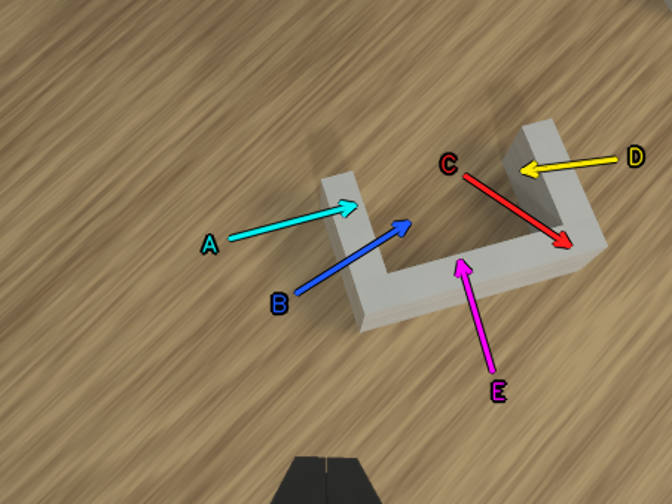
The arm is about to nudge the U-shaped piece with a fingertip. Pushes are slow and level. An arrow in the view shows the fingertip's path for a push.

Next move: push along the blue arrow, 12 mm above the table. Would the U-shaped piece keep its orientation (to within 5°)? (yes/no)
no
